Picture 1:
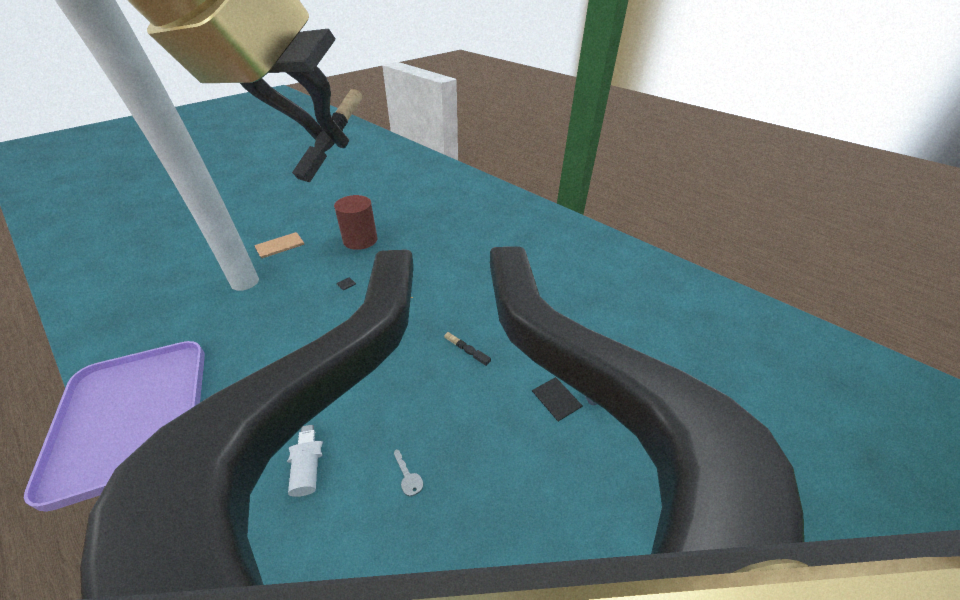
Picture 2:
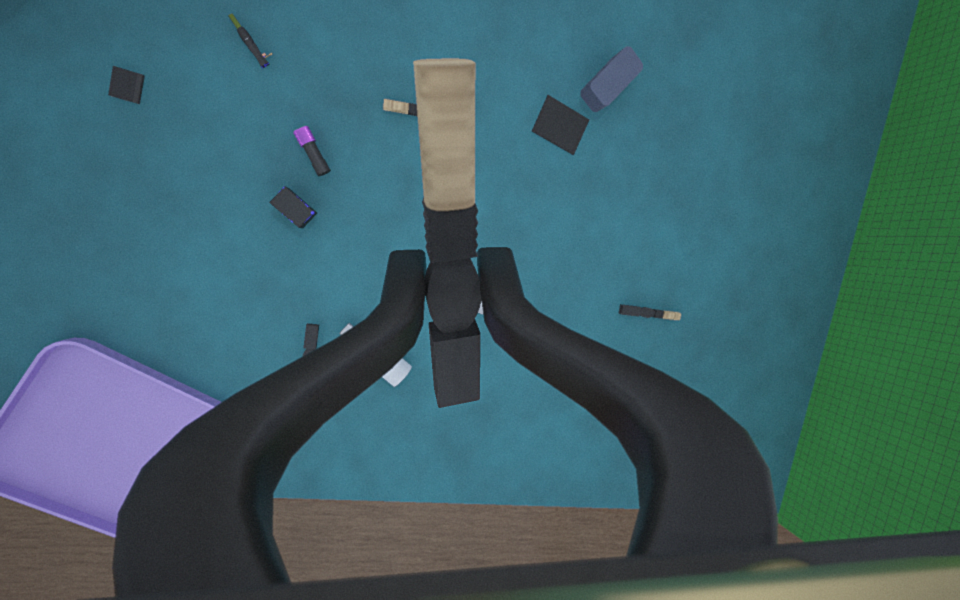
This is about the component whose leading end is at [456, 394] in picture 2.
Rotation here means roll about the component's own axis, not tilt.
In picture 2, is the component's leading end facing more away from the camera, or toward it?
away
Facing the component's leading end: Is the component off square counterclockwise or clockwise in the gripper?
clockwise
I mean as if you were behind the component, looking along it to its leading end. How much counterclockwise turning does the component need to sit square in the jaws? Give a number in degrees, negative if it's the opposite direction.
-10
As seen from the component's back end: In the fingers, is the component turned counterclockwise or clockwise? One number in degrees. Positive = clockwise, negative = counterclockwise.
-10
